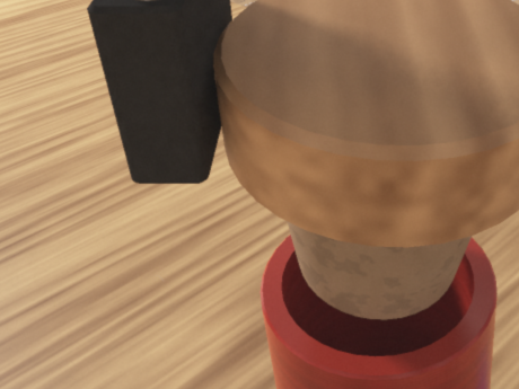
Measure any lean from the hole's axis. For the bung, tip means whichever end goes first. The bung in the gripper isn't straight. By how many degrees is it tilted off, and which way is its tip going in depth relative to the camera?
7°, tip away from the camera

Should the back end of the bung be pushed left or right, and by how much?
Left, 4°
